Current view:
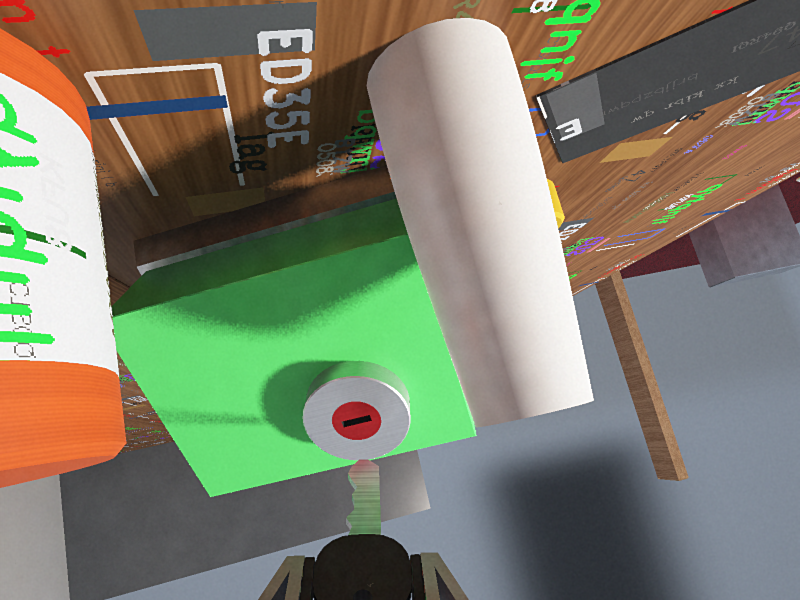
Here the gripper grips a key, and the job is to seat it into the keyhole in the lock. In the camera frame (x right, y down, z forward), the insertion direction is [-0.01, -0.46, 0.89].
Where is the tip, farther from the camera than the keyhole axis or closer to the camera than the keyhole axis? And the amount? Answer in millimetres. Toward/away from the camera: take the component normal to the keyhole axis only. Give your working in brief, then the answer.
Tip at (363, 462), keyhole at (356, 421)
Gap along the axis ≈ 9.8 mm
Pushed straight in, it lands at (365, 438)
Its miss has a component of 16.6 px farther from the camera
Scale that way ≈ 2.61 px/mm
Offset = 16.6 / 2.61 = 6.4 mm
Answer: 6.4 mm farther

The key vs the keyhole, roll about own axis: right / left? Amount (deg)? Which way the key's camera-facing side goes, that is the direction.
18 deg right

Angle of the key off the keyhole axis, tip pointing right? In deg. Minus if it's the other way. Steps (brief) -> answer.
Tip at (363, 462)
30 mm back along its center line: (363, 547)
If it were straight, that would be at (357, 556)
The difference has a component of 4.9 px right
At about 4.31 px/mm, that's 4.9 / 4.31 = 1.1 mm
Its tail end leans asin(1.1 / 30) = 2° that way, so its tip points left
Answer: -2

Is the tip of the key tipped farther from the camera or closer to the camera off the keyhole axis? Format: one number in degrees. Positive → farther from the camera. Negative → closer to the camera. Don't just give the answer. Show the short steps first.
Tip at (363, 462)
30 mm back along its center line: (363, 547)
If it were straight, that would be at (357, 556)
The difference has a component of 8.6 px closer to the camera
At about 2.89 px/mm, that's 8.6 / 2.89 = 3.0 mm
Its tail end leans asin(3.0 / 30) = 6° that way, so its tip points farther from the camera
Answer: 6

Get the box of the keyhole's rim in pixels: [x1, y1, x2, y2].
[341, 414, 372, 427]

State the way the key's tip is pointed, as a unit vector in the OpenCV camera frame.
[-0.06, -0.37, 0.93]

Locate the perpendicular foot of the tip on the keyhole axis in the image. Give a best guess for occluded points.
(354, 444)
